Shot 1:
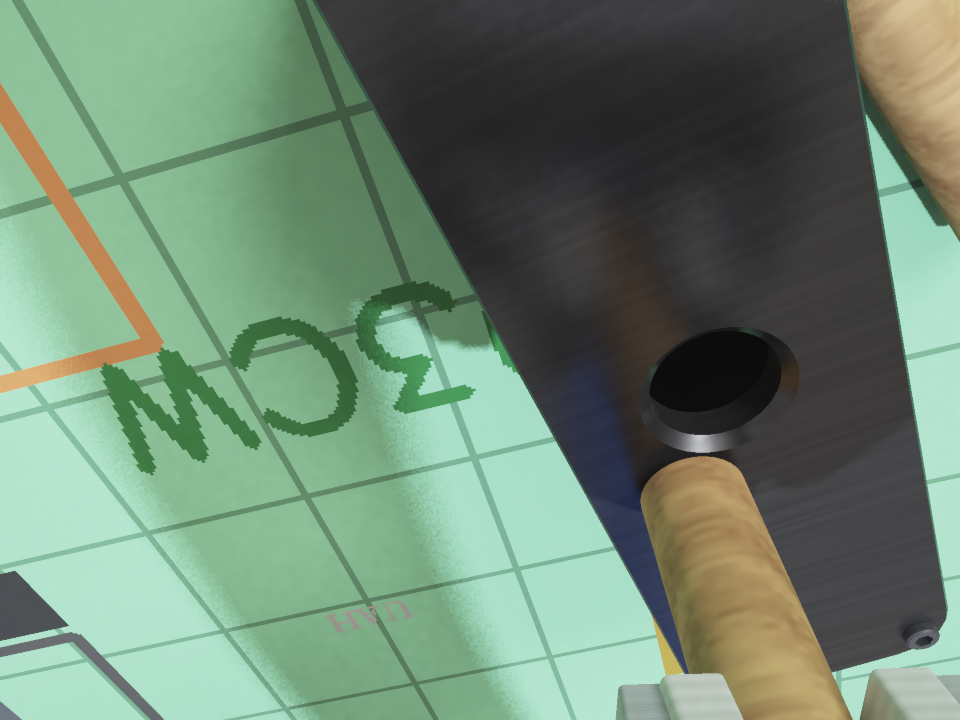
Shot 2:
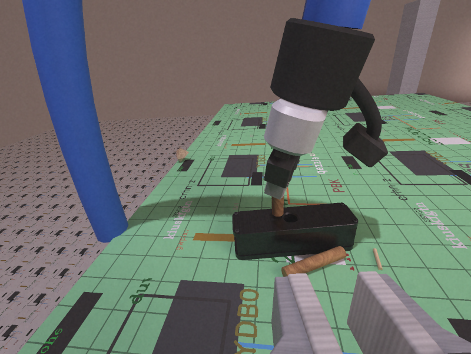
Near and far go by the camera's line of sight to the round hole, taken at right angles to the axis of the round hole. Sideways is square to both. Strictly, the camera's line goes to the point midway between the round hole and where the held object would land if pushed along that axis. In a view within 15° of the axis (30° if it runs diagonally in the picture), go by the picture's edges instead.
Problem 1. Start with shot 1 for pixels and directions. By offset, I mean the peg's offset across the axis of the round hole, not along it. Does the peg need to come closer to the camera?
Yes.
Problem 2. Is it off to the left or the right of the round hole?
left
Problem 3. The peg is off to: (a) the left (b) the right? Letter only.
a
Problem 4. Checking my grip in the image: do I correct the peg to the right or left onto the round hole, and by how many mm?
Right, 8.4 mm
